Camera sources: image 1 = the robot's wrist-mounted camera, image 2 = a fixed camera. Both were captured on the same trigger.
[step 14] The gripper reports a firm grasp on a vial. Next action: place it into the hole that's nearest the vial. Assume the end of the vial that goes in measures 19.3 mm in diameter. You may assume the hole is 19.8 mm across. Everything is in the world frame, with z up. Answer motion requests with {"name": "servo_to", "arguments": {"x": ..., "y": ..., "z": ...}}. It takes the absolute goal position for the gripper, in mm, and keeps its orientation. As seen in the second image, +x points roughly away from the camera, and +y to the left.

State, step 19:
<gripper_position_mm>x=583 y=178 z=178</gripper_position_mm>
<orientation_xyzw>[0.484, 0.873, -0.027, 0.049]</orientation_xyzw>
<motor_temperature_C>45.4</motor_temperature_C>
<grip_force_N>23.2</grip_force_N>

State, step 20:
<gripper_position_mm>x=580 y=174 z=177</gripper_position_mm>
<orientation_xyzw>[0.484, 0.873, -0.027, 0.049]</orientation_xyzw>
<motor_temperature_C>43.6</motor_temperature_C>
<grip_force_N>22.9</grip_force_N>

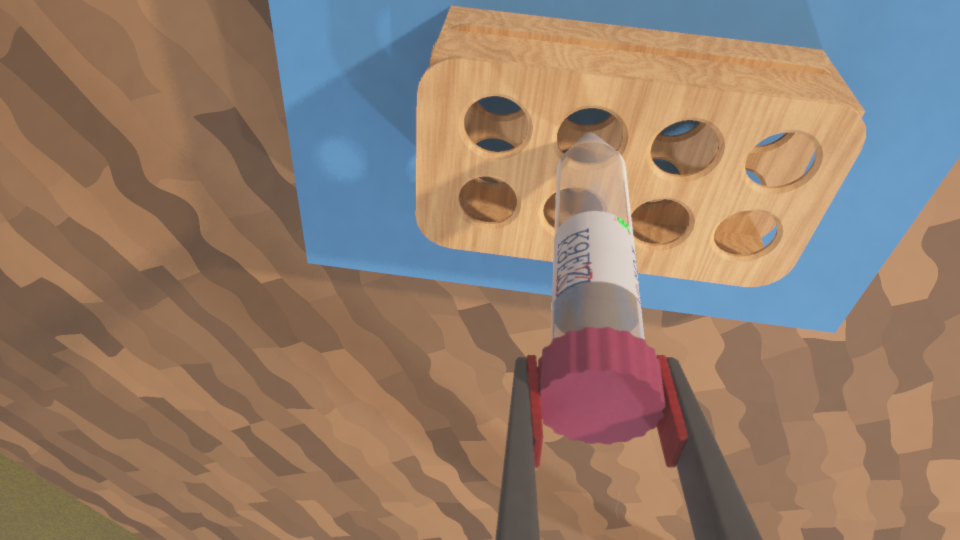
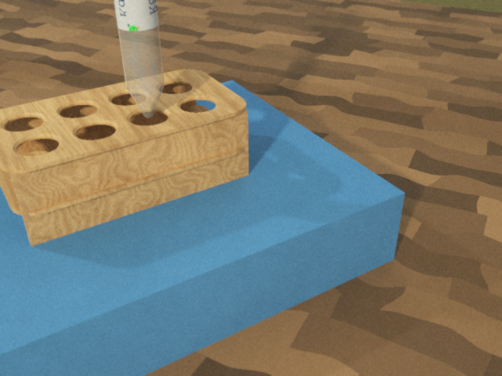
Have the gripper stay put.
{"name": "servo_to", "arguments": {"x": 580, "y": 174, "z": 177}}
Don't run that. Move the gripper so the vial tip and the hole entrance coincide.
{"name": "servo_to", "arguments": {"x": 580, "y": 174, "z": 177}}
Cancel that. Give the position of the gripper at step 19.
x=583 y=178 z=178
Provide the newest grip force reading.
22.9 N
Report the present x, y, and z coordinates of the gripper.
x=580 y=174 z=177
